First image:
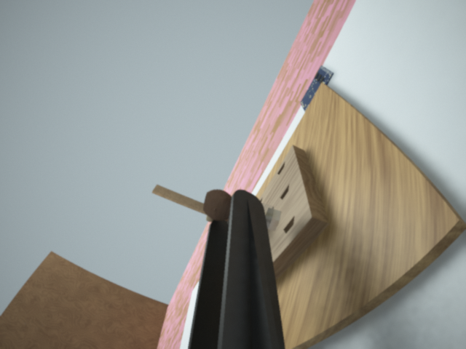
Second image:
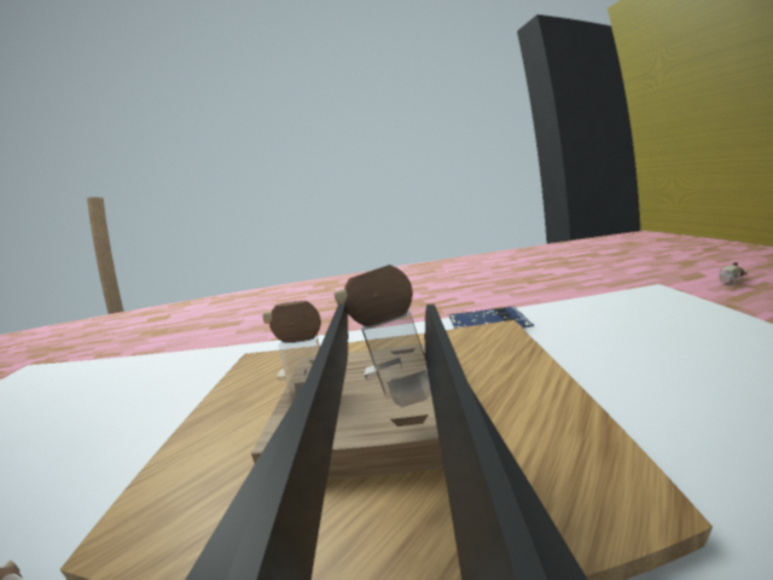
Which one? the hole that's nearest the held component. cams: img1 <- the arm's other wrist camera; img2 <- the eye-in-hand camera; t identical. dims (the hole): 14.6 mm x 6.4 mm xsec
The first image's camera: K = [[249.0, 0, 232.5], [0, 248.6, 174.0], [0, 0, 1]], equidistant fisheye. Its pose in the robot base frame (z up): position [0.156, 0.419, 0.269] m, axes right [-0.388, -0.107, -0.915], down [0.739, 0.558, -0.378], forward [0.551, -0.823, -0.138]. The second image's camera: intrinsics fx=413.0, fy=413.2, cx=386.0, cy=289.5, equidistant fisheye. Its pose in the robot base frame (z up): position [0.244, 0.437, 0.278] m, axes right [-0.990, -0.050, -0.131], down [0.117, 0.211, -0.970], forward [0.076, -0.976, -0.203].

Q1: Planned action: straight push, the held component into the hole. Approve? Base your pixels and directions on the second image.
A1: No. Tilt the held component's rear end 11° right and 7° towards the camera, pivoting on its leading end. Move the held component 2.3 mm left and 4.3 mm away from the camera. Then slide it straight in.
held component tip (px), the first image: [277, 222]
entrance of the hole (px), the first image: [289, 225]
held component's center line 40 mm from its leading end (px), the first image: [215, 204]
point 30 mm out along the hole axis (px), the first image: [247, 210]
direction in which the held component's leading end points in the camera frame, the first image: [0.96, 0.28, -0.07]
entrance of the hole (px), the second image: [409, 421]
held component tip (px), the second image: [413, 400]
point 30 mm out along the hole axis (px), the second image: [399, 344]
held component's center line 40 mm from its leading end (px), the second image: [375, 290]
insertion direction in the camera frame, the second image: [0.13, 0.97, 0.20]
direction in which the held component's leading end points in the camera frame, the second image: [0.32, 0.94, 0.07]
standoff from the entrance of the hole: 10.3 mm
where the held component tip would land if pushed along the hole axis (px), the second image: [416, 426]
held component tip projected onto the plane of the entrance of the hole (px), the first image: [291, 228]
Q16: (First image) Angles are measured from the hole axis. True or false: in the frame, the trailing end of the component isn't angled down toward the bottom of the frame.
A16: False
